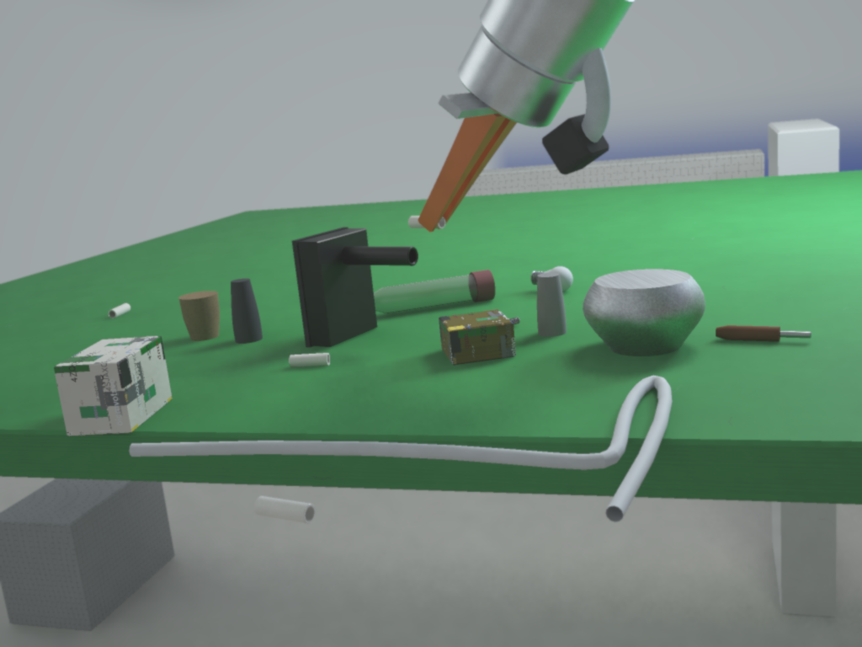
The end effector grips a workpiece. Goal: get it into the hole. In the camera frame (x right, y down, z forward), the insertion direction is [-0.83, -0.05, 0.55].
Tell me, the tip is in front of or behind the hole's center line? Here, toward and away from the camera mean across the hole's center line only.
In front
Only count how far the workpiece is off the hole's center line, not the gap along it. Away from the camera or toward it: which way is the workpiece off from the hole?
toward
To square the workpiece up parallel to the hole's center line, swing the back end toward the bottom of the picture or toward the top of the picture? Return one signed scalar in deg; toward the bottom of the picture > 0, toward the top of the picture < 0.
-1.3
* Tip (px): (412, 222)
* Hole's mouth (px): (413, 256)
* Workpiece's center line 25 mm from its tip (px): (441, 222)
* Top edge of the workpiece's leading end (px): (412, 216)
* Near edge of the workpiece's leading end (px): (408, 222)
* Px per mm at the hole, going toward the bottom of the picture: 1.5
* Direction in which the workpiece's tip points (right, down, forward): [-0.77, -0.08, 0.64]
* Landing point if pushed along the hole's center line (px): (409, 222)
